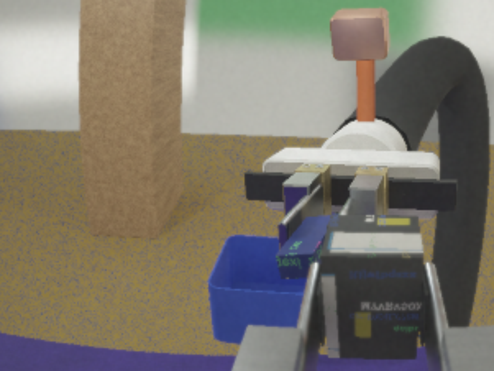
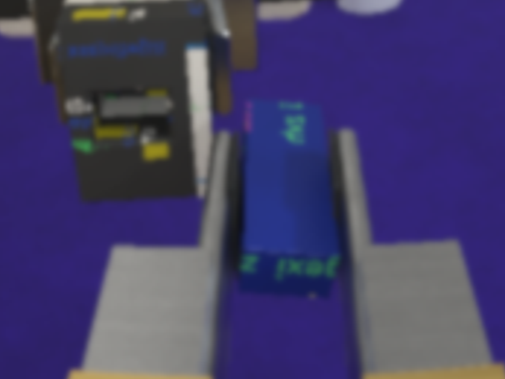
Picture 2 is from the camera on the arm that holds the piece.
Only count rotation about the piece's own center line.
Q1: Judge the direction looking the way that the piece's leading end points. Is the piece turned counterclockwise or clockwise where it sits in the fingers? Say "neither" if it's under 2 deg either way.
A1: Clockwise

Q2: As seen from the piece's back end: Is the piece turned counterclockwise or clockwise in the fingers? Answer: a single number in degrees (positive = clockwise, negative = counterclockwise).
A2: 8

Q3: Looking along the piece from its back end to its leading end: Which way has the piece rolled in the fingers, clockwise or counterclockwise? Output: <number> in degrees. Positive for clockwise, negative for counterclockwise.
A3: 8

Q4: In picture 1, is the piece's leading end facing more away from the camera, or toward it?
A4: Toward
